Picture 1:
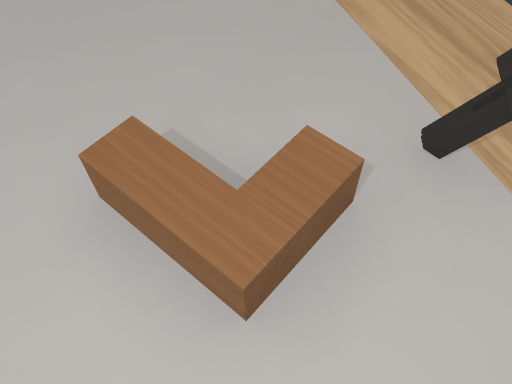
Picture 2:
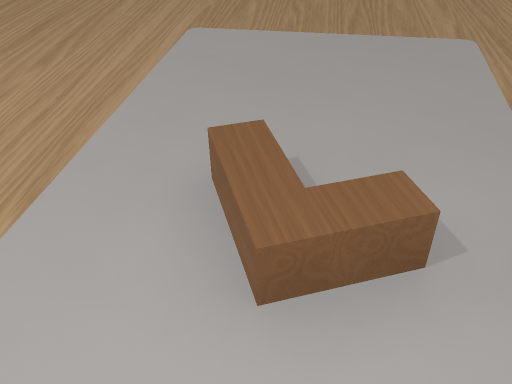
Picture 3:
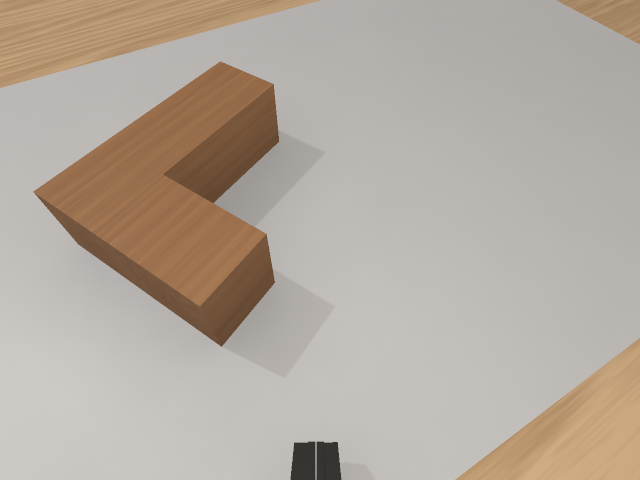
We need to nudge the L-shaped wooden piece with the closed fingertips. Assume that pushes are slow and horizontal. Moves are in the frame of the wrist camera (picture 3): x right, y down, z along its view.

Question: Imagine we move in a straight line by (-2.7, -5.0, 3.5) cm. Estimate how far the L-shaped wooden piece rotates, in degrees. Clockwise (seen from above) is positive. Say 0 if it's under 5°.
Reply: 0
